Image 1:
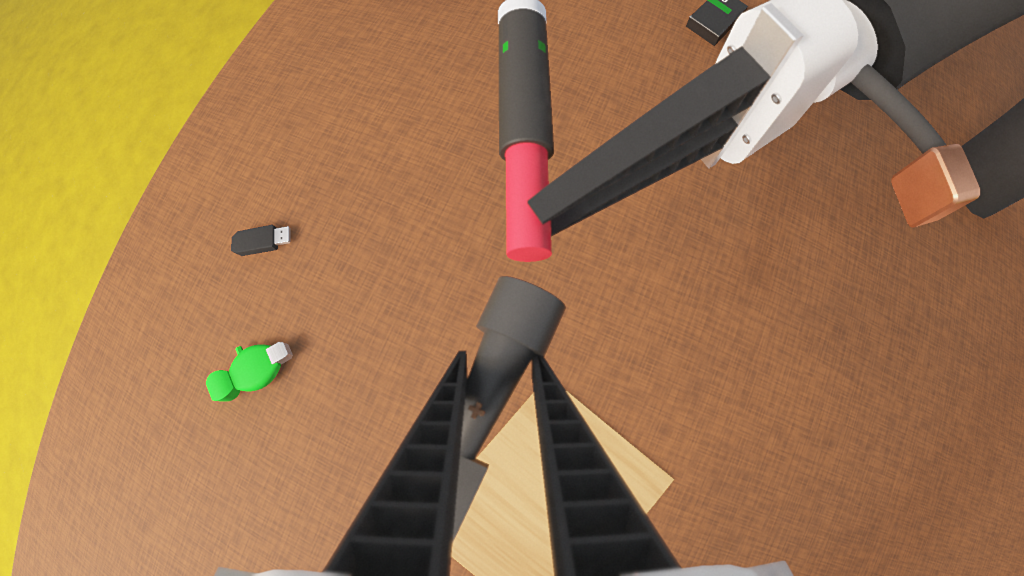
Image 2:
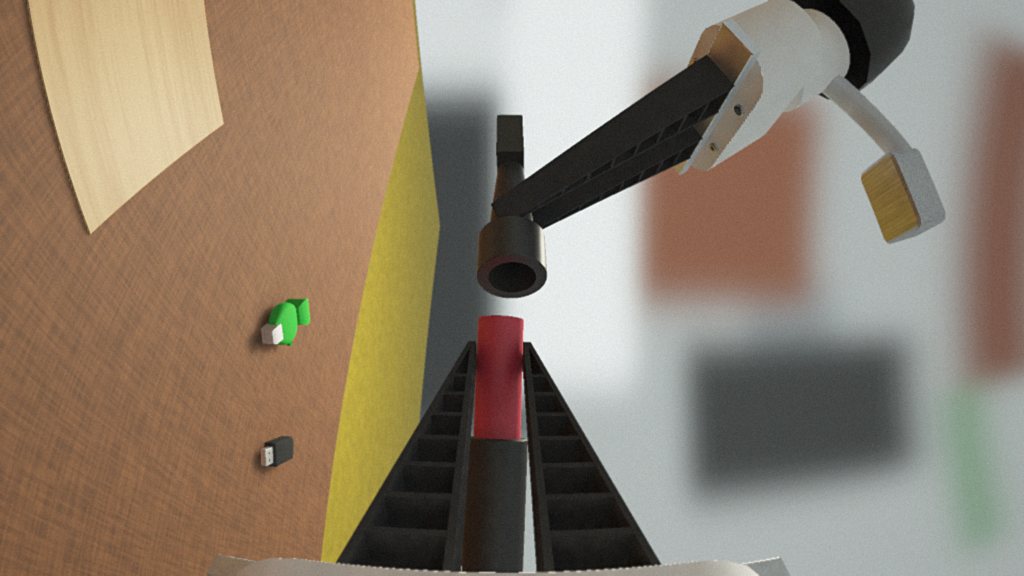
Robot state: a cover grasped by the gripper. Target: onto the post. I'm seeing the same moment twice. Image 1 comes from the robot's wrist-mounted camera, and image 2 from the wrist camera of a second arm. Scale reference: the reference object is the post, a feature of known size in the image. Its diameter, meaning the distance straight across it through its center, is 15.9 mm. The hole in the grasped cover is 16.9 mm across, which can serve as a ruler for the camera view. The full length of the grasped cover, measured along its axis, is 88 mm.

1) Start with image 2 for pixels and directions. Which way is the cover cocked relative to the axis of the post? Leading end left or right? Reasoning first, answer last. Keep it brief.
Leading end at (512, 277)
50 mm back along its center line: (510, 185)
If it were straight, that would be at (516, 151)
The difference has a component of 4.3 px left
At about 2.5 px/mm, that's 4.3 / 2.5 = 1.7 mm
Its rear end leans asin(1.7 / 50) = 2° that way, so its leading end points right
=> right
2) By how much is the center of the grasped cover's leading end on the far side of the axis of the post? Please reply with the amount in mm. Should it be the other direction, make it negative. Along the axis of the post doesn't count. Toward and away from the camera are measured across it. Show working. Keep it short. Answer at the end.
Image 2: leading end at (512, 277), post at (501, 319)
Image 1: leading end at (532, 292), post at (529, 254)
Let g be the gap along the axis, d the offset away from image 2's camera, and s the offset to the right in image 2
s ≈ 3.4 mm
In image 2 it looks 14.7 mm out along the axis: 0.99 g - 0.17 d = 14.7
In image 1 it looks 0.8 mm across the axis (right is positive): -1.0 d + 0.02 s = 0.8
Solving: g = 14.7 mm, d = -0.7 mm
=> -0.7
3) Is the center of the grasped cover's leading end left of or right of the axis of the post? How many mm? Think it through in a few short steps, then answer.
Leading end at (512, 277), post at (501, 319)
Gap along the axis ≈ 14.8 mm
Pushed straight on, it lands at (510, 319)
Its miss has a component of 9.7 px right
Scale that way ≈ 2.88 px/mm
Offset = 9.7 / 2.88 = 3.4 mm
=> right, 3.4 mm
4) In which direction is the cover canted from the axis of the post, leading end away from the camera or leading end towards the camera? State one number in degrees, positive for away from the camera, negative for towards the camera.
-25
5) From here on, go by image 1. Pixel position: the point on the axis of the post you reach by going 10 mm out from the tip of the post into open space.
(529, 281)
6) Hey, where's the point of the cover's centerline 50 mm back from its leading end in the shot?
(470, 428)
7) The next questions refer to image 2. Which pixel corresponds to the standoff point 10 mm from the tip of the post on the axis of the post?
(502, 291)
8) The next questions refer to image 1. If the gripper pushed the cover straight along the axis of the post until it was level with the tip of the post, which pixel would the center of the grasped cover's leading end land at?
(531, 251)
